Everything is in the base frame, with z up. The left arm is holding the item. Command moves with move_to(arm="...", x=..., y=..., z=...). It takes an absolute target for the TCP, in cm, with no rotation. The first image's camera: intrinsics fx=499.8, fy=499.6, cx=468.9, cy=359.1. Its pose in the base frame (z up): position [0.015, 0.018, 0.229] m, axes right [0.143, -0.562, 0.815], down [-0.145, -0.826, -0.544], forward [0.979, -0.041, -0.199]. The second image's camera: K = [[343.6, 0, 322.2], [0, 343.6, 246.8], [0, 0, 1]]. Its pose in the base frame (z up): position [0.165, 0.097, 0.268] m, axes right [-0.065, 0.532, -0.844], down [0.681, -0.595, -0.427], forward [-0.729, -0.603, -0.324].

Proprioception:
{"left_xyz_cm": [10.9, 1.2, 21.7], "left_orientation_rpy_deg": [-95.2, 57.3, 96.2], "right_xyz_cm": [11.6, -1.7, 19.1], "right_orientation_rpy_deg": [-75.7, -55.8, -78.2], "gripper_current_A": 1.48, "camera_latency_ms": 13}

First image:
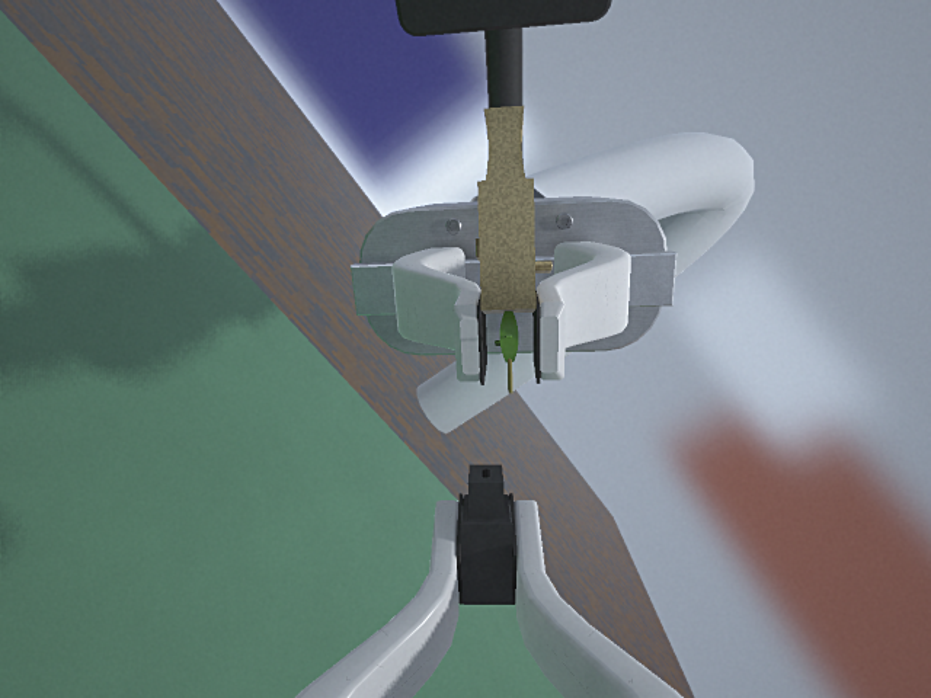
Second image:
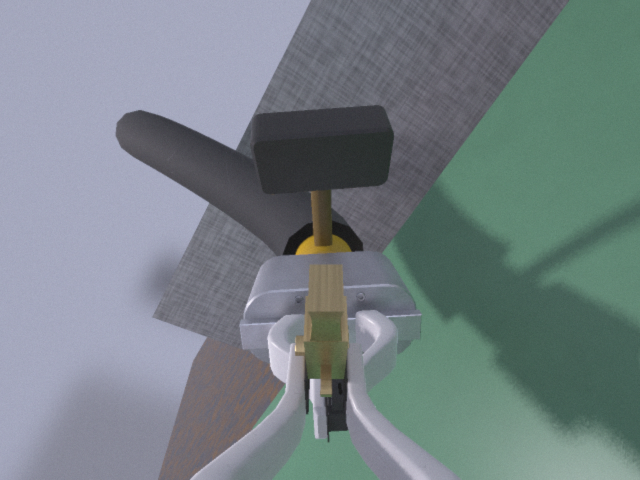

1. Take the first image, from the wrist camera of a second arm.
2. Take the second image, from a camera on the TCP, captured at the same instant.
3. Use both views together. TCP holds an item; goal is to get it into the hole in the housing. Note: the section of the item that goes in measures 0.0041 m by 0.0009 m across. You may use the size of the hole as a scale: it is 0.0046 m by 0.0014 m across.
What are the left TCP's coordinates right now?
[10.9, 1.2, 21.7]

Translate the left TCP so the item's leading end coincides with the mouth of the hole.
move_to(arm="left", x=10.5, y=0.2, z=20.5)
